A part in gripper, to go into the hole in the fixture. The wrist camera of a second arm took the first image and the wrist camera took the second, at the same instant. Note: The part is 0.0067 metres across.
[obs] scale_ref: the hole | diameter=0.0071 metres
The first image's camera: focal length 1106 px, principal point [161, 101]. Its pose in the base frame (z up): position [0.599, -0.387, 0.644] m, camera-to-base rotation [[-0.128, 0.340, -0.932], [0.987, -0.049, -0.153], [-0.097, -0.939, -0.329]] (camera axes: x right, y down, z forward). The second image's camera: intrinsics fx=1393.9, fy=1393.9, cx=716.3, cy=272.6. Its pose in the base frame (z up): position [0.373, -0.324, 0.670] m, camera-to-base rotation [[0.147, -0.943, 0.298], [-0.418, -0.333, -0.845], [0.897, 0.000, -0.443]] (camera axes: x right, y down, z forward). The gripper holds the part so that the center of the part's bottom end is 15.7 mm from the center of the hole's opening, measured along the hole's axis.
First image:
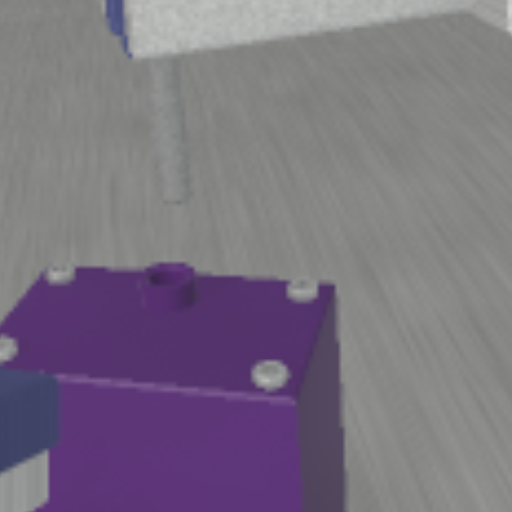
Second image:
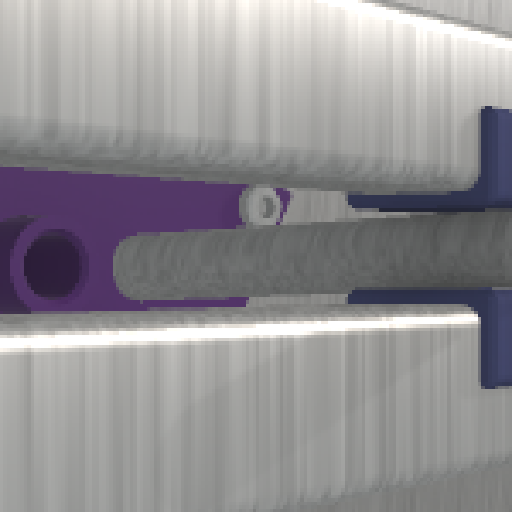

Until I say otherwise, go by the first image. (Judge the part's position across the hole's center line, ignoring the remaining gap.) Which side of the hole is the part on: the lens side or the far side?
the far side
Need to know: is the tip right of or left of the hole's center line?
Right
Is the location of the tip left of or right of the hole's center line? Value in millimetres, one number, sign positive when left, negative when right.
-3.3
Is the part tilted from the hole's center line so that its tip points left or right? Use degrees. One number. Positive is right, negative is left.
0.7
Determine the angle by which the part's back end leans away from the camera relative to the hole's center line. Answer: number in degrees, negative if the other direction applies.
-2.3
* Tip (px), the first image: [176, 198]
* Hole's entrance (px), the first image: [167, 275]
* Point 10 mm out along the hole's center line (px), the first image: [162, 229]
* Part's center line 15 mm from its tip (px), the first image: [168, 126]
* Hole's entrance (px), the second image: [56, 266]
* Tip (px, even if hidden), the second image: [135, 268]
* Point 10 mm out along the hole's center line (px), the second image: [122, 266]
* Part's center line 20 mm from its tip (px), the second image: [290, 259]
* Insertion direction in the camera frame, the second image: [-0.90, 0.00, 0.44]
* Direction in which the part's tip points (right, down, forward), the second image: [-0.90, 0.04, 0.43]
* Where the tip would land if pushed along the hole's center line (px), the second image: [28, 268]
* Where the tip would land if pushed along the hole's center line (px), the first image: [183, 271]
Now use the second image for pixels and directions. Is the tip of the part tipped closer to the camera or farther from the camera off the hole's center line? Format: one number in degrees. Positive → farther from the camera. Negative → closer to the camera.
-1.1
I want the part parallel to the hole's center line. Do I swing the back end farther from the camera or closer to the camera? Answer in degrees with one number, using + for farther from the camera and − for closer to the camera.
-1.1
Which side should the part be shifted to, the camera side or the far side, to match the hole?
The far side, 3.4 mm.
